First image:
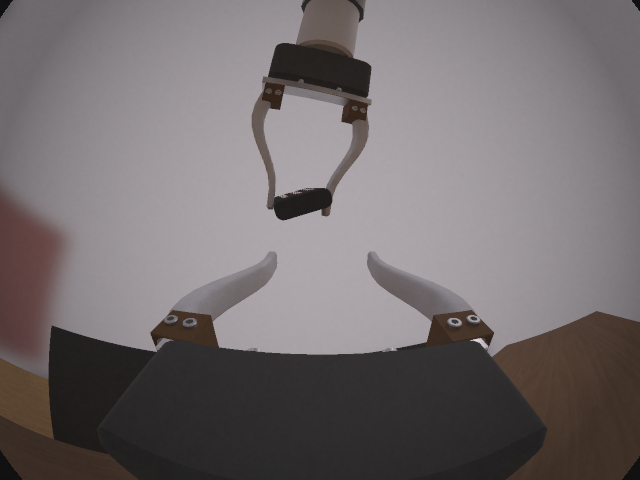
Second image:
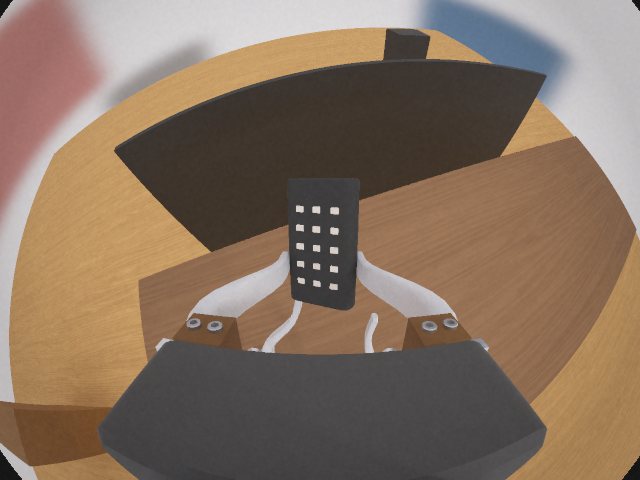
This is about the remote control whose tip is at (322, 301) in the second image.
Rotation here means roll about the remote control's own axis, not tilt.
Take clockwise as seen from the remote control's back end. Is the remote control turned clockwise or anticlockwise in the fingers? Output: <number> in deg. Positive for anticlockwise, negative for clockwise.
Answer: -24
